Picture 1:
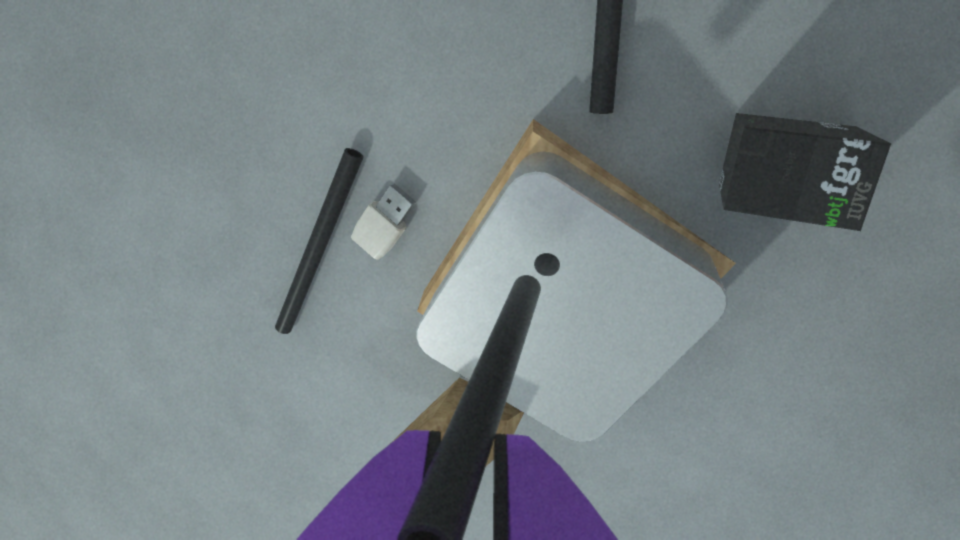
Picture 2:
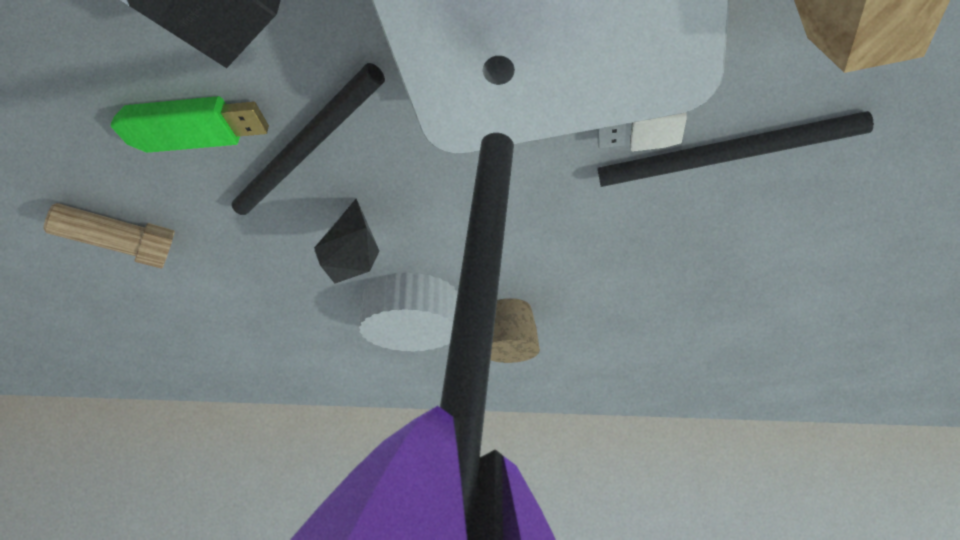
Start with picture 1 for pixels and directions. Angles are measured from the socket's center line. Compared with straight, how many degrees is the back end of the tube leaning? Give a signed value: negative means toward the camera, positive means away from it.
-8.0°

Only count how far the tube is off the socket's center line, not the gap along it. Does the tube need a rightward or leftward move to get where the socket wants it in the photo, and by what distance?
Rightward, 5 mm

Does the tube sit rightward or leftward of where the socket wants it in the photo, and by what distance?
Leftward, 5 mm

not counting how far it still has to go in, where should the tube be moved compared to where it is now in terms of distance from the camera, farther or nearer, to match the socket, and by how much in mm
farther, 3 mm

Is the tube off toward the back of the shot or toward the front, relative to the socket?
Toward the front

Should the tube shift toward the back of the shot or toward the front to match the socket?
Toward the back

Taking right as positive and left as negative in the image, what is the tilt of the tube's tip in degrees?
2.7°
